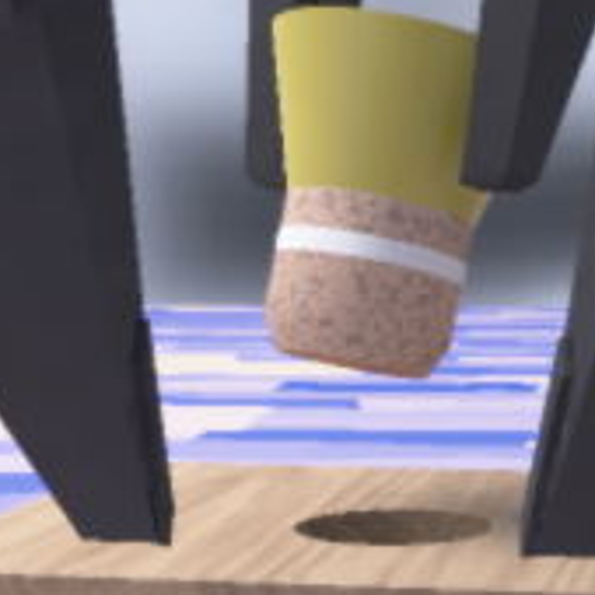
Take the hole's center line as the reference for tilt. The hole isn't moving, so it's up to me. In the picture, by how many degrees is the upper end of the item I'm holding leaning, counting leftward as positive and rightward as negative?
-11°

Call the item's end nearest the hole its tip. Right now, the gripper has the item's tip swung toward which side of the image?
Left

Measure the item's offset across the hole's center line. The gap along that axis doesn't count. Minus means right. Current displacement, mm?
5 mm

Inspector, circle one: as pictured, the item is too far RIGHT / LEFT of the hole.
Left

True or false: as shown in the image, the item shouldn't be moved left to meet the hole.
True

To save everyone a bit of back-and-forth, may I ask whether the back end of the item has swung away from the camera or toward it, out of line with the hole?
Away

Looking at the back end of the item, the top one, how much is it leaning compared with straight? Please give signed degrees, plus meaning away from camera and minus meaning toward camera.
+9°
